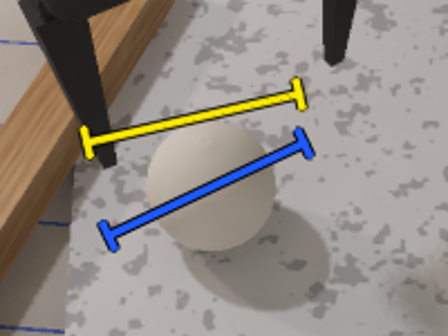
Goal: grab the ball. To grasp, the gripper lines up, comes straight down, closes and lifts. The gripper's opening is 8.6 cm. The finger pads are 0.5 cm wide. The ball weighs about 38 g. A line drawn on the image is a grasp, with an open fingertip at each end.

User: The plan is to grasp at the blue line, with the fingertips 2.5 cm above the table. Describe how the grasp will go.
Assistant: It's held firmly, and lifts cleanly.
